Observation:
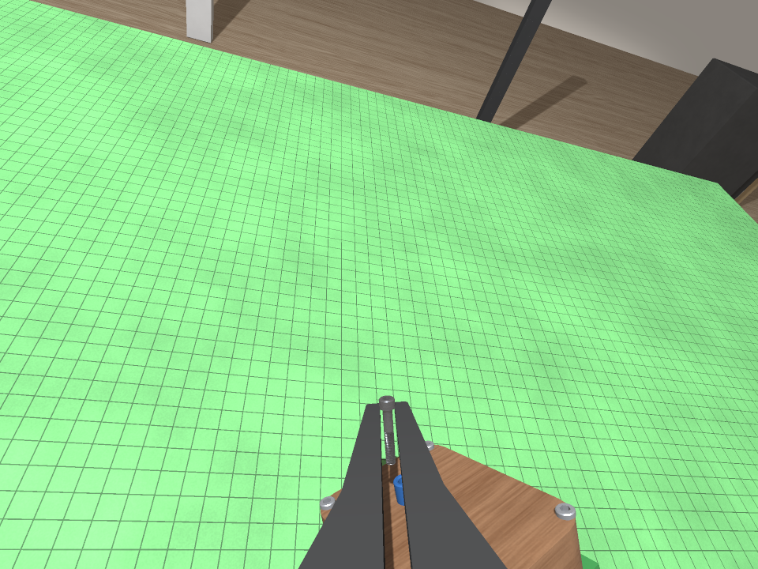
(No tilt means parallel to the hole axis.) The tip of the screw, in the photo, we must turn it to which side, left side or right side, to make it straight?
right
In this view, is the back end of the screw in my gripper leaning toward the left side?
No
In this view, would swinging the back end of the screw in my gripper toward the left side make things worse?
No
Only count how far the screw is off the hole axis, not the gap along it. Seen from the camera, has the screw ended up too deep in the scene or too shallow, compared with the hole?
Too shallow
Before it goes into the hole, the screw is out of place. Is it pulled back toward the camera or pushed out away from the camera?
Pulled back
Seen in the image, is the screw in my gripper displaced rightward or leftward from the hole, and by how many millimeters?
Leftward, 3.9 mm
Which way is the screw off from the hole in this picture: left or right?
left
